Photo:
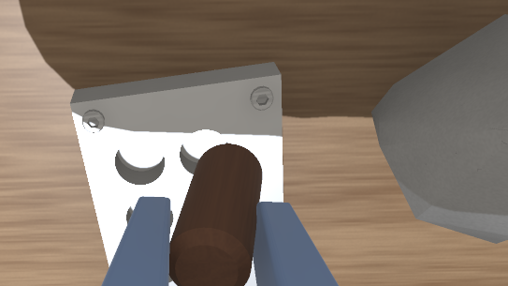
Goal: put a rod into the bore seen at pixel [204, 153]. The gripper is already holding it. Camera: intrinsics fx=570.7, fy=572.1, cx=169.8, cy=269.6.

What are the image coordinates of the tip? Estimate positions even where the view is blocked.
(229, 171)
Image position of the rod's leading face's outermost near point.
(225, 149)
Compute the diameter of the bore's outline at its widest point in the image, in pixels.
51 px
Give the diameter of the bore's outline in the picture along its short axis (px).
46 px
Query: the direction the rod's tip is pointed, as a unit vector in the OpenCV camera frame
[0.18, -0.57, 0.80]
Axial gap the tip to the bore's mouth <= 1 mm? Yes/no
no
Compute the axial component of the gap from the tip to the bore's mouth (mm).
41.1 mm
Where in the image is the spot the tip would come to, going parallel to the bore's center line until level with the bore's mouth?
(213, 103)
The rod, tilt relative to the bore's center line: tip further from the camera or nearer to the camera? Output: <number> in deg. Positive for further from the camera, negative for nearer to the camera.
3
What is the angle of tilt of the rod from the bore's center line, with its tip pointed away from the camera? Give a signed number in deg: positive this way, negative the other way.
3
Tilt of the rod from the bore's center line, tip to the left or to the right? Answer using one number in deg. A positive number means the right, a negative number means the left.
11
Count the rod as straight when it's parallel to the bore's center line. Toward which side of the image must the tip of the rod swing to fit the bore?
Left
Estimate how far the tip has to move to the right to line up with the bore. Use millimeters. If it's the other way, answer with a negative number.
-5.2
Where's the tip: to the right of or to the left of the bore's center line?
right
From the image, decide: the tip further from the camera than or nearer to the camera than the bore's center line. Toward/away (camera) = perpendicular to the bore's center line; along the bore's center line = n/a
nearer
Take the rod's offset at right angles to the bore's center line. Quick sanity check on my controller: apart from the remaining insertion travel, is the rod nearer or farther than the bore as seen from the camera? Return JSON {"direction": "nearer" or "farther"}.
{"direction": "nearer"}
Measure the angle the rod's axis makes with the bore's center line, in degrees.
12°
